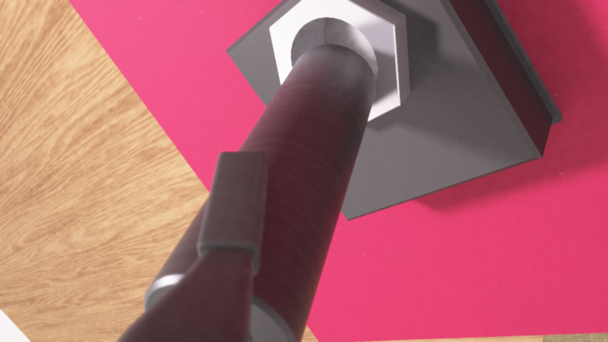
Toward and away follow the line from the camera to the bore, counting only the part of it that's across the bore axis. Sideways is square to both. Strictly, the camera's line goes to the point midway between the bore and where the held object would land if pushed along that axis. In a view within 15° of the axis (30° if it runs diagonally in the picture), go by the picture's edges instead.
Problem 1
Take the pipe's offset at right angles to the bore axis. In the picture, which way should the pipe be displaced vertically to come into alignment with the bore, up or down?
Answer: Up

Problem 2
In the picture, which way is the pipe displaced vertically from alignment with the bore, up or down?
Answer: Down

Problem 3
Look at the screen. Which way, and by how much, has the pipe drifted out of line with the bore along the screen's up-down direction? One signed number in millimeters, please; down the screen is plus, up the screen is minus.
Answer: +5.5 mm

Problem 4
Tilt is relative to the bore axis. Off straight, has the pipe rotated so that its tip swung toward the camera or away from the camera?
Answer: Away from the camera

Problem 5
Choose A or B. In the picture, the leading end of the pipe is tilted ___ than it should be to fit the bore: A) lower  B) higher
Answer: B

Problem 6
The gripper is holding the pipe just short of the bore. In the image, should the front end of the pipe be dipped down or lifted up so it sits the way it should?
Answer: down
